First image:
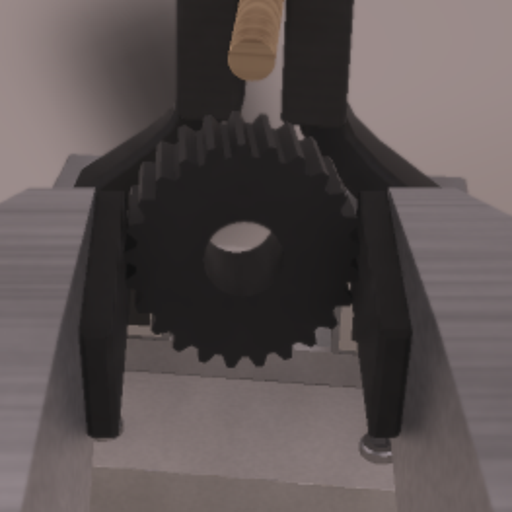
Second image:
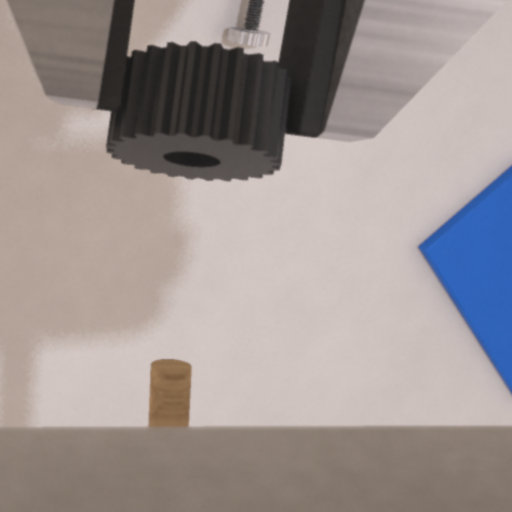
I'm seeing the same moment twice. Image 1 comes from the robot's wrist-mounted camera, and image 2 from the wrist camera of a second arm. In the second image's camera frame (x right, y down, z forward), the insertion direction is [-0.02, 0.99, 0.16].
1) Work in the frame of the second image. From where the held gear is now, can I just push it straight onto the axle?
Not yet. Tilt the held gear's back end 4.5° left and 17.2° closer to the camera, pivoting on its leading end. Move the held gear 1.3 mm left and 1.8 mm farther from the camera. Then slide it straight on.

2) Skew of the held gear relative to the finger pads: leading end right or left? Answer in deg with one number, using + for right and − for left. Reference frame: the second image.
-2.1
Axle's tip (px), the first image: [251, 60]
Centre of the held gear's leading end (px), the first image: [237, 217]
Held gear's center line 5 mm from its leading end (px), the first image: [240, 238]
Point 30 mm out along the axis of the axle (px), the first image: [222, 230]
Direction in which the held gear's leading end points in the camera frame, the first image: [-0.04, -0.31, 0.95]
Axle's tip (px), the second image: [171, 365]
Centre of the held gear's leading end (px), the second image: [191, 159]
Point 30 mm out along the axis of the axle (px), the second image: [182, 117]
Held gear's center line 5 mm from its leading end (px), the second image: [196, 117]
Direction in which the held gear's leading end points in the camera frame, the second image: [-0.14, 0.98, -0.12]
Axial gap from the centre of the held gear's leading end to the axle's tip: 25.3 mm
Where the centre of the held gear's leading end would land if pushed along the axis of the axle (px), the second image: [181, 370]
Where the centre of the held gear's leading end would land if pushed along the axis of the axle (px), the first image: [259, 77]

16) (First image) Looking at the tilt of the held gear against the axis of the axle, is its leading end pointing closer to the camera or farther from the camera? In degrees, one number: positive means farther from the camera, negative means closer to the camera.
16.8

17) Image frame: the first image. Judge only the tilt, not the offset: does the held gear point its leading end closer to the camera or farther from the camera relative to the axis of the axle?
Farther
